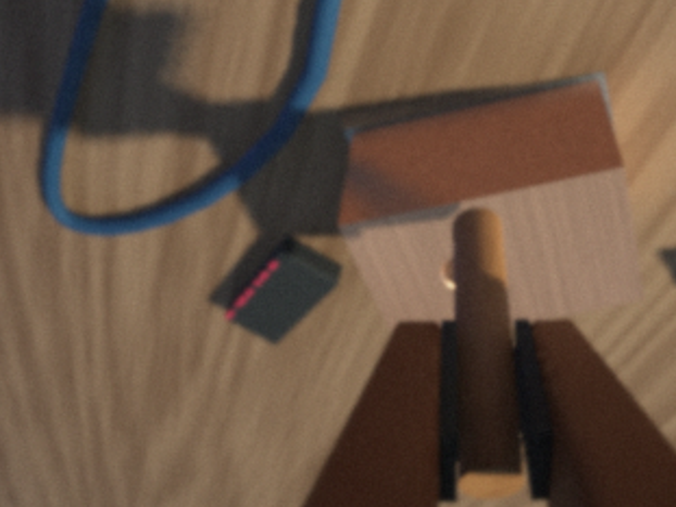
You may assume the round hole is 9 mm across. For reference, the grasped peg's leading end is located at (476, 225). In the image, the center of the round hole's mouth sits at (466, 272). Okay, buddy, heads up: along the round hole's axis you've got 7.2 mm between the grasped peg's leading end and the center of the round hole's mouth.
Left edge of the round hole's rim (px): (442, 273)
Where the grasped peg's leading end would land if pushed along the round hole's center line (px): (475, 197)
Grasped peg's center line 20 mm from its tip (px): (482, 317)
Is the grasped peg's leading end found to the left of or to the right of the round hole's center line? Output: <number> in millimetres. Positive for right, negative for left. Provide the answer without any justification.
2.1
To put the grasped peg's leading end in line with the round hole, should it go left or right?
Left
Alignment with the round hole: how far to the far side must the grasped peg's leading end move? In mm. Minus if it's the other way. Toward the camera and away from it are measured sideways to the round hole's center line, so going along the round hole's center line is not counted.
18.6
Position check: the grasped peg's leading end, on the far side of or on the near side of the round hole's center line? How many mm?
18.6 mm to the near side
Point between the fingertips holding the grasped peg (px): (484, 347)
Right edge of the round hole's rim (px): (490, 271)
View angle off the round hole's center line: 46°
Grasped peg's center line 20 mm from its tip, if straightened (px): (480, 317)
